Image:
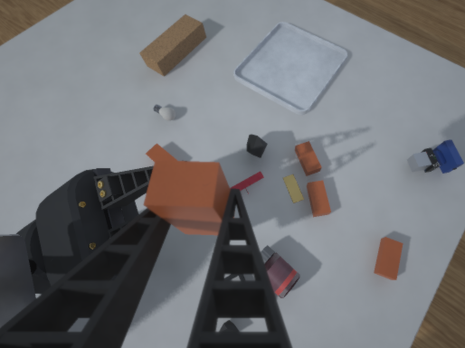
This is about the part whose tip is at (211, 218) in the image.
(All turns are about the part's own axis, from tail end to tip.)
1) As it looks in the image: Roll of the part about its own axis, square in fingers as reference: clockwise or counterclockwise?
Clockwise
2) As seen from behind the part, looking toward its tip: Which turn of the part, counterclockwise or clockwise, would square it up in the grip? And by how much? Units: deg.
Counterclockwise, 2 degrees
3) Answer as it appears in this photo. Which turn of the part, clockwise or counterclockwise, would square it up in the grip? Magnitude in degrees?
Counterclockwise, 2 degrees
